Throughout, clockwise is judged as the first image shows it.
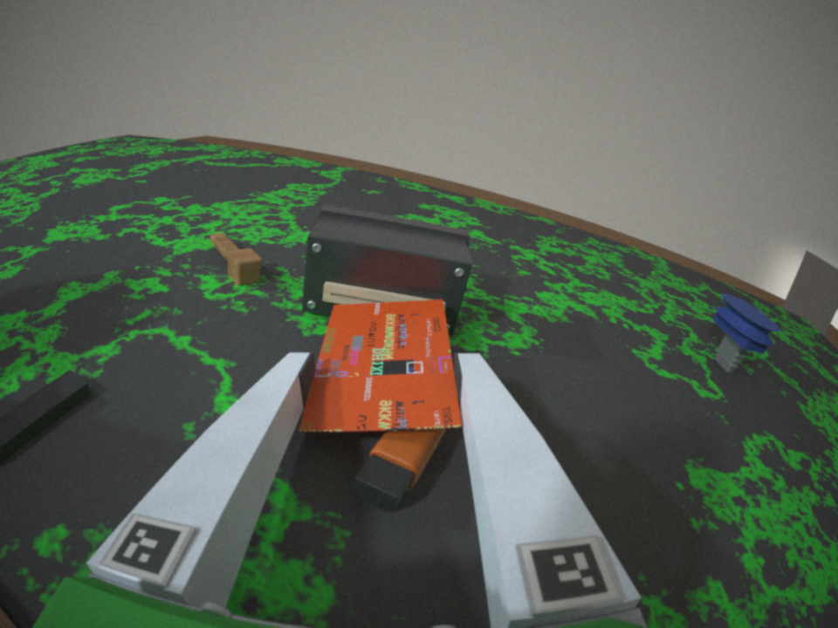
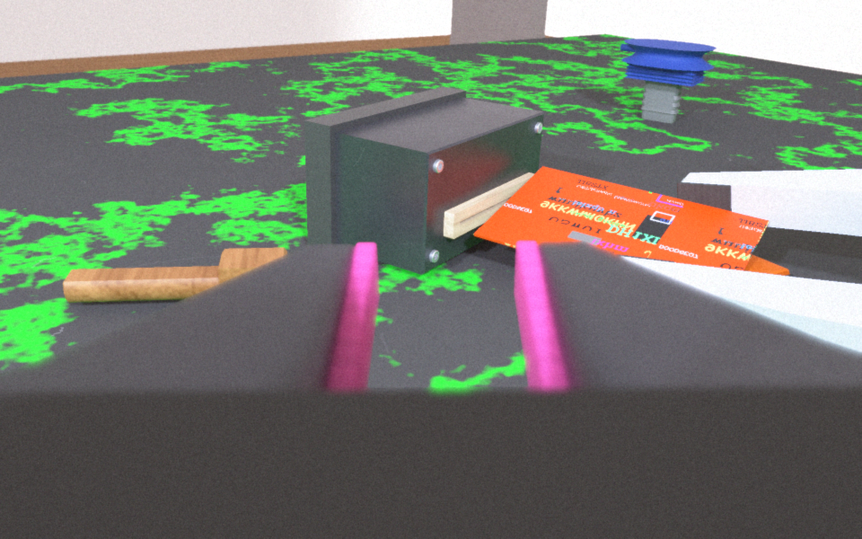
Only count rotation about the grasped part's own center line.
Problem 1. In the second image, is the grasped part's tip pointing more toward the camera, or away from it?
away
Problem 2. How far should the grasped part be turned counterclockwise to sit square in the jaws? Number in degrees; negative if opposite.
-2
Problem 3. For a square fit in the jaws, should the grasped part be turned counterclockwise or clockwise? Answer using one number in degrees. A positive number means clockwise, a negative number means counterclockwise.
+2
